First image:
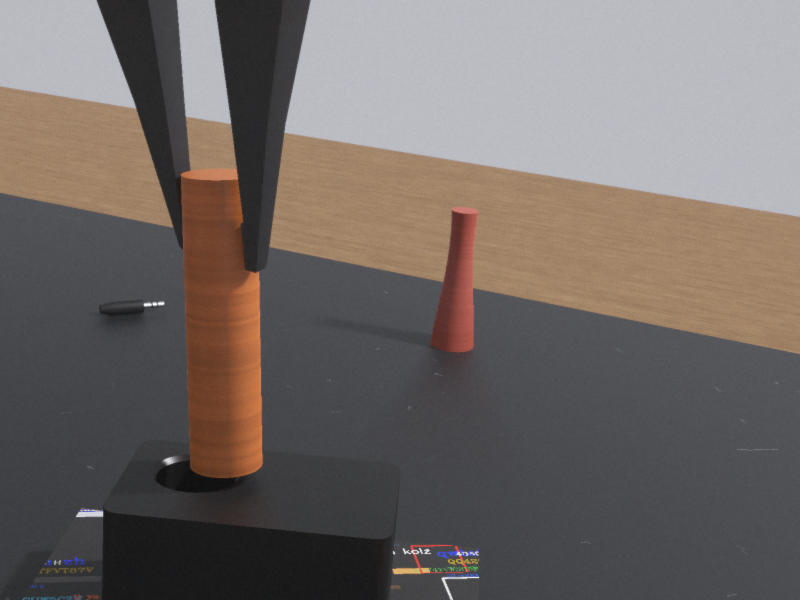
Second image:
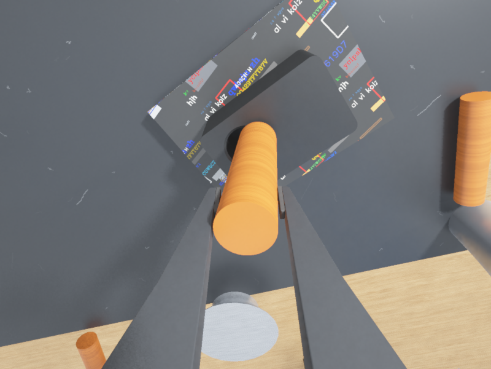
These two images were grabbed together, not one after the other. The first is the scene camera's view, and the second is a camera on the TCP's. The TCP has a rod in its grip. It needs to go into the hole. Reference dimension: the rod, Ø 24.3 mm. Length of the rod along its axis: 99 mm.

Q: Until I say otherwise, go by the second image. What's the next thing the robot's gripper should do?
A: Tilt the rod's tail end 5 degrees to the right, pivoting on its tip. Move the rod 8.3 mm to the left and 5.8 mm away from the viewer. Then slide it straight in.
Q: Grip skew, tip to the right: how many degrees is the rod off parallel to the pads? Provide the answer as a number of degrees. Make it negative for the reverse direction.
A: 5
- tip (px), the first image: (226, 464)
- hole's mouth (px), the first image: (196, 472)
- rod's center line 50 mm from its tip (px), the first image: (222, 321)
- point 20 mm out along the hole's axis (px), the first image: (197, 418)
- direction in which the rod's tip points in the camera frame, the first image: [-0.01, 0.97, 0.25]
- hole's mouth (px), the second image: (245, 146)
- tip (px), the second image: (257, 139)
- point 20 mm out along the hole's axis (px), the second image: (246, 158)
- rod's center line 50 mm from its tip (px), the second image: (253, 172)
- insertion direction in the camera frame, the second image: [-0.01, -0.47, 0.88]
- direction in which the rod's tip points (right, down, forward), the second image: [0.08, -0.47, 0.88]
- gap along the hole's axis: 4.0 mm
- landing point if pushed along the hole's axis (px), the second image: (257, 137)
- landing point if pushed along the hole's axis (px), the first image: (225, 475)
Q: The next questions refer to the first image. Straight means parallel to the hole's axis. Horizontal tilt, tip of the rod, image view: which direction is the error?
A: Right
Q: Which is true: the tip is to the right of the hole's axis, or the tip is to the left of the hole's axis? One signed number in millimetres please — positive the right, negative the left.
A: 10.1
